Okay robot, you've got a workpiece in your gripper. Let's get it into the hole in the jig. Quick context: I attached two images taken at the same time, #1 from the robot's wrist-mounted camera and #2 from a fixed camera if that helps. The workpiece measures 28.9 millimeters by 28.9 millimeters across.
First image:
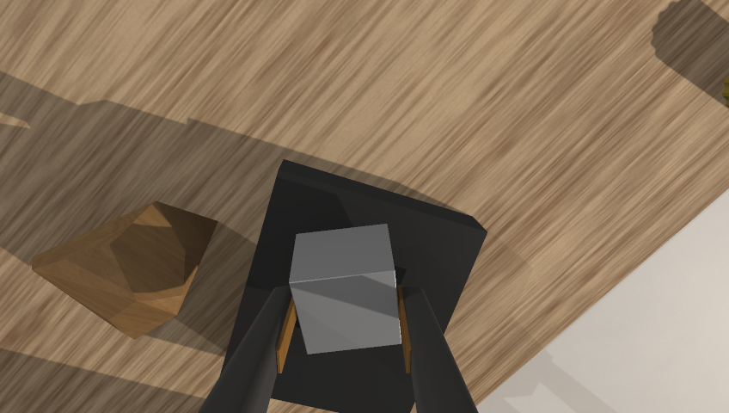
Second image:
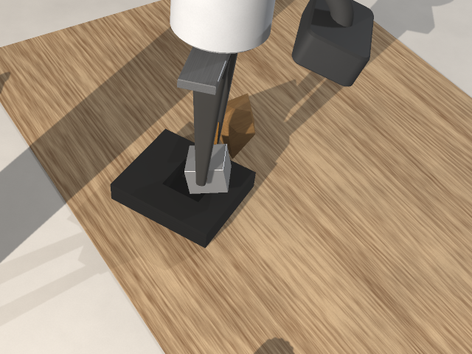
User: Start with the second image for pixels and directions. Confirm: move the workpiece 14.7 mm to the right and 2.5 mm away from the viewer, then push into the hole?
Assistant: No. That move goes the wrong way. Swing the workpiece's back end 13 deg to the right and 4 deg toward the viewer, pivoting on its leading end. Turn it 25 deg clockwise, as seen from its back end. Shift the workpiece 14.7 mm to the left and 2.5 mm away from the viewer. Then push it straight in.
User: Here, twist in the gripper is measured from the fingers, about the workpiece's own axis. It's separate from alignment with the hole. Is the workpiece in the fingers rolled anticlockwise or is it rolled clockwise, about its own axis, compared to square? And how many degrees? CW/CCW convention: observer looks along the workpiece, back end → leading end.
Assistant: 6 deg anticlockwise
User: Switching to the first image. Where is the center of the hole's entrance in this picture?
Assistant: (348, 297)
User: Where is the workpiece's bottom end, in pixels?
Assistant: (347, 264)
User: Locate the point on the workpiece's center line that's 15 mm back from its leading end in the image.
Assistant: (348, 295)
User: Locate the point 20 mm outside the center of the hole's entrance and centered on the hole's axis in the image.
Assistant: (350, 330)
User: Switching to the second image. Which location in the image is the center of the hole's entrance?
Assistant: (191, 179)
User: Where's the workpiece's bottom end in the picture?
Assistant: (211, 179)
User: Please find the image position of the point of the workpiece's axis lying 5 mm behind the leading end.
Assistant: (209, 175)
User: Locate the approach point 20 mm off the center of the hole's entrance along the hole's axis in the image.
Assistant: (192, 161)
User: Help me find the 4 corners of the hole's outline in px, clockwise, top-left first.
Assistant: (185, 158), (220, 175), (198, 202), (162, 183)
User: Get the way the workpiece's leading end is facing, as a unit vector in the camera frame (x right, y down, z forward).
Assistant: [0.13, 0.72, 0.68]
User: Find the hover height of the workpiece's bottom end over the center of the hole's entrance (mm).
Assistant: 4.2
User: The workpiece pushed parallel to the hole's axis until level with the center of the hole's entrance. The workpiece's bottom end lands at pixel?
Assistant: (210, 183)
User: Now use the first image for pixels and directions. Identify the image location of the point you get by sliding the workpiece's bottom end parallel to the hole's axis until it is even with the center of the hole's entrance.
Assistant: (346, 258)
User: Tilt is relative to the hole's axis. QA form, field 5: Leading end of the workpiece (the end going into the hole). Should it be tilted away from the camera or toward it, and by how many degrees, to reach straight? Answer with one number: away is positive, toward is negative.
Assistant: 14°
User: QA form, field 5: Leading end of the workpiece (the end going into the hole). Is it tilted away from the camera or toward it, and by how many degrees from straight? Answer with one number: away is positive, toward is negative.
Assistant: -14°
